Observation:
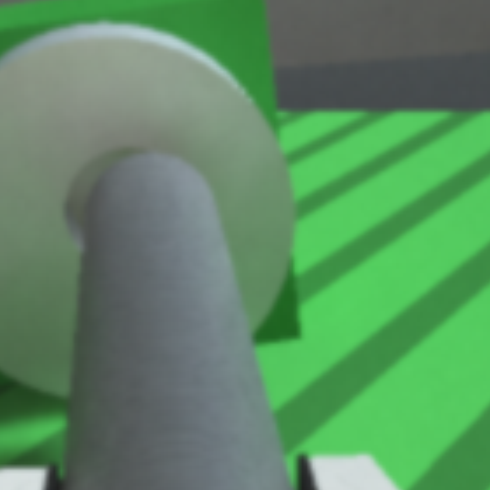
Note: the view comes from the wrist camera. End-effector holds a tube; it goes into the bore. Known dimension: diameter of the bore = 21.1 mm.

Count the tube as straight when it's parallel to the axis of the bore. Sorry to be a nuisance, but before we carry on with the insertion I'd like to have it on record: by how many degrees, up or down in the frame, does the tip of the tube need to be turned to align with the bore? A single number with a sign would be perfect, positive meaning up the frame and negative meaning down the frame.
-2°
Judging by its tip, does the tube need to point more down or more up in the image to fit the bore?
down
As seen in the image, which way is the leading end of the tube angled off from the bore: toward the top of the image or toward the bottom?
top
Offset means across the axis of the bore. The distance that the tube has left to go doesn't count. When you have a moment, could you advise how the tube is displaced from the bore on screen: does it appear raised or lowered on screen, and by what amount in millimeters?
Raised, 1.6 mm
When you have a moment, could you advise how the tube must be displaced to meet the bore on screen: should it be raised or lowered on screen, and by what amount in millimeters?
Lowered, 1.6 mm
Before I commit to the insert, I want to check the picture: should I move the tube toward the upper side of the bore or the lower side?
Move it toward the lower side in the picture.
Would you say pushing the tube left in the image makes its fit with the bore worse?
No
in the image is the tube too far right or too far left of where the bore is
too far right
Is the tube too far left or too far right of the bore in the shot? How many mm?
Right, 3.0 mm
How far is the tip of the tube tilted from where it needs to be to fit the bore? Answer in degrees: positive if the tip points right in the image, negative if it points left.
+2°
